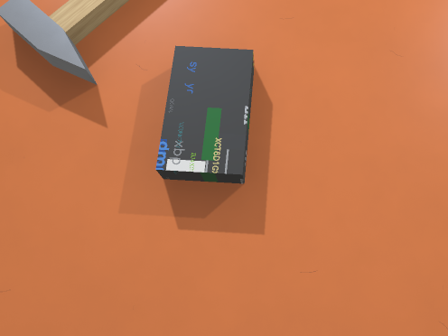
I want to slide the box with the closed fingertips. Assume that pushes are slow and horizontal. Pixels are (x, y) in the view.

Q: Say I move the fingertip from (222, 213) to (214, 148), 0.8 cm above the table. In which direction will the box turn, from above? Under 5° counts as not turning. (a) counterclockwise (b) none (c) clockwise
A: b
